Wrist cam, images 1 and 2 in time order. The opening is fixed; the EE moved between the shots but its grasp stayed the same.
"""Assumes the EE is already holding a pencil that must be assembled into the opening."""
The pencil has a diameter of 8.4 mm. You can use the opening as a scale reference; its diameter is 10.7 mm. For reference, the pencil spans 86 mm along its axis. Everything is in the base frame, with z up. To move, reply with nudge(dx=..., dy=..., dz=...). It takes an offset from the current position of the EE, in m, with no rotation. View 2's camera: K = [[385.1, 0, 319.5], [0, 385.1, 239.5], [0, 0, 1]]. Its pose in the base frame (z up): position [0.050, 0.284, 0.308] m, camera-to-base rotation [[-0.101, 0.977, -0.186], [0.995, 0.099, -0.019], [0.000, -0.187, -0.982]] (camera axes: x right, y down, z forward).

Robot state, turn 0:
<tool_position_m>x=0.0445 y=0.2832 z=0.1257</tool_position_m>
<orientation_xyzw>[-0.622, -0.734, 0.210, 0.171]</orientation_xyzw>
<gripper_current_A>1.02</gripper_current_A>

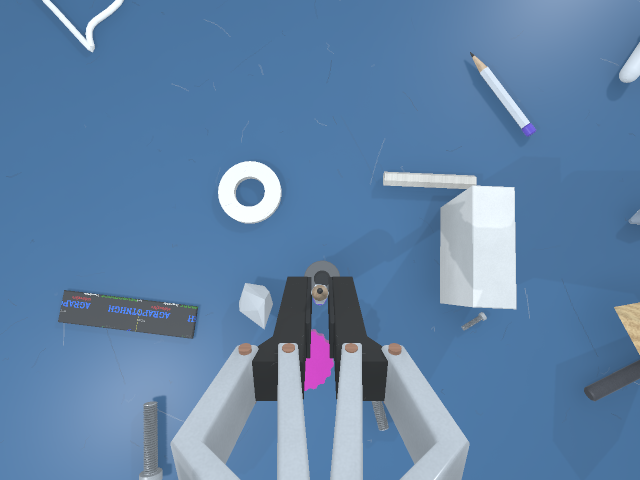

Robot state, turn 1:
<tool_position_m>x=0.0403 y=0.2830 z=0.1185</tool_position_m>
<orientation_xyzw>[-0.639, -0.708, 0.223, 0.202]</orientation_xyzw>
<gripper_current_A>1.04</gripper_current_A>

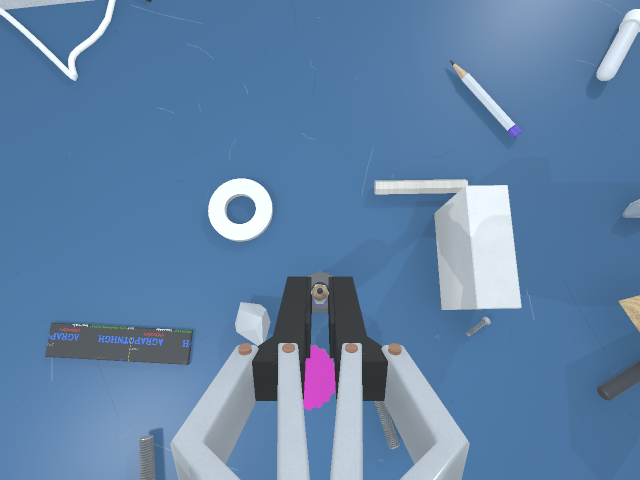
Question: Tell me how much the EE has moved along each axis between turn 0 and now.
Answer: x=-0.0042 y=-0.0002 z=-0.0072

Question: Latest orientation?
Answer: [-0.639, -0.708, 0.223, 0.202]
